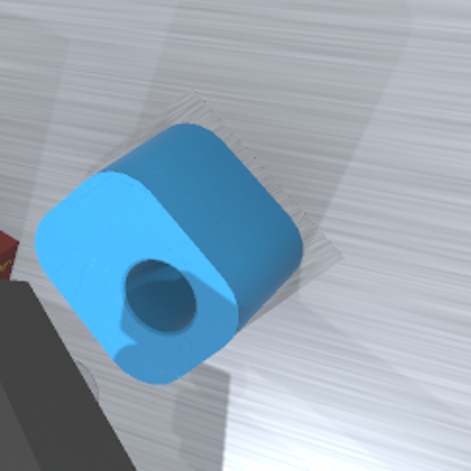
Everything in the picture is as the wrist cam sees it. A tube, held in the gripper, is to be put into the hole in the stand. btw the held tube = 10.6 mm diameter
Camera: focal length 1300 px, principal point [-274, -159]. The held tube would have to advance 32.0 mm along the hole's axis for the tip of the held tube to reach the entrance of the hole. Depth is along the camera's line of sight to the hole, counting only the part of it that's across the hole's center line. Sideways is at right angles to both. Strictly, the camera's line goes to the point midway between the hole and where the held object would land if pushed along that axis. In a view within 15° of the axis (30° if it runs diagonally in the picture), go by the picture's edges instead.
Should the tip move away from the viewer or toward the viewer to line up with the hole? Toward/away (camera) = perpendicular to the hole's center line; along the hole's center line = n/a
toward

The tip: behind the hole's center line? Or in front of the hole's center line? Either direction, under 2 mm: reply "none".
behind

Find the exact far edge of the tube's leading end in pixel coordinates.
[44, 411]

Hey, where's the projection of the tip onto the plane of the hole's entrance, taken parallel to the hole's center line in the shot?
[150, 316]

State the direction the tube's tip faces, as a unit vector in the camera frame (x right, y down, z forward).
[0.57, 0.23, 0.79]

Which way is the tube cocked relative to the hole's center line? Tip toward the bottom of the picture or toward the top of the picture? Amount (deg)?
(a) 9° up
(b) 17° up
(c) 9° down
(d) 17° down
c

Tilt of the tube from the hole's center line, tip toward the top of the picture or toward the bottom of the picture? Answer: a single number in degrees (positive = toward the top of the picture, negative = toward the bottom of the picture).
-9

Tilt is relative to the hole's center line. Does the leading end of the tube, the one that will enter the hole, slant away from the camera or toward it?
away

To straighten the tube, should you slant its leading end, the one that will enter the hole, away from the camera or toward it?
toward

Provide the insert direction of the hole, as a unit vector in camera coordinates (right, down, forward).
[0.64, -0.08, 0.76]

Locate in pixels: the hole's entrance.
[158, 297]
